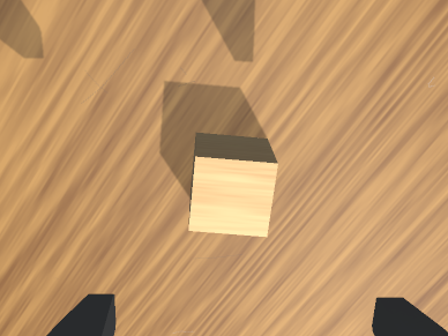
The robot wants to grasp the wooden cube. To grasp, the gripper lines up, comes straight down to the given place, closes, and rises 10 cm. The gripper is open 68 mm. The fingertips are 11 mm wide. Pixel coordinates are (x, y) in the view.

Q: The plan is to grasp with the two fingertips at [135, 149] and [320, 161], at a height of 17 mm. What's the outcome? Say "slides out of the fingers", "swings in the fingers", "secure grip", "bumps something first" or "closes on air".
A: secure grip
